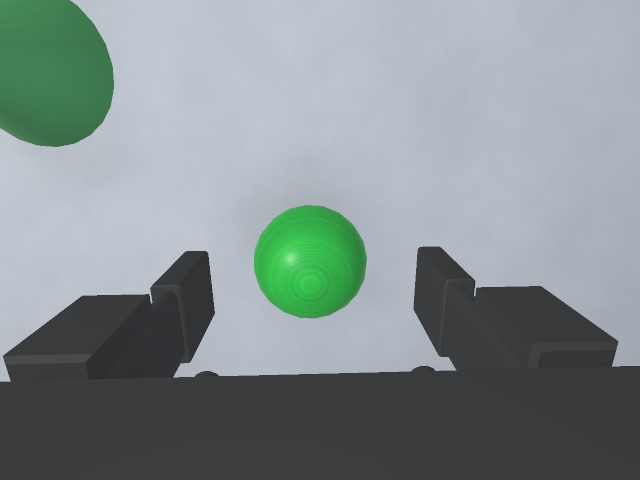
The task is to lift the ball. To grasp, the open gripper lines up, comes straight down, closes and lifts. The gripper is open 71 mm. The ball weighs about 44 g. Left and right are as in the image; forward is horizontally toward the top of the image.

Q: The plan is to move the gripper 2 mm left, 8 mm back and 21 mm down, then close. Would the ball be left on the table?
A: Yes.

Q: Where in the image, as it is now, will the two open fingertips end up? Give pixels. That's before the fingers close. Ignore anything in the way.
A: (221, 280) and (393, 277)

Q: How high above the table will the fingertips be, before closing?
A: 47 mm

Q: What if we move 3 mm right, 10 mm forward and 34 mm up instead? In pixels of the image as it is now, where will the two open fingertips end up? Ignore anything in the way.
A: (187, 303) and (465, 297)

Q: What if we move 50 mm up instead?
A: (152, 380) and (476, 372)

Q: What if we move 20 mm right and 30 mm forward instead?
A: (267, 197) and (484, 194)

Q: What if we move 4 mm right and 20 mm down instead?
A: (235, 263) and (412, 259)

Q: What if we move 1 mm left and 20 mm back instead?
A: (214, 334) and (408, 329)

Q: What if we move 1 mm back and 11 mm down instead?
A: (220, 274) and (406, 270)
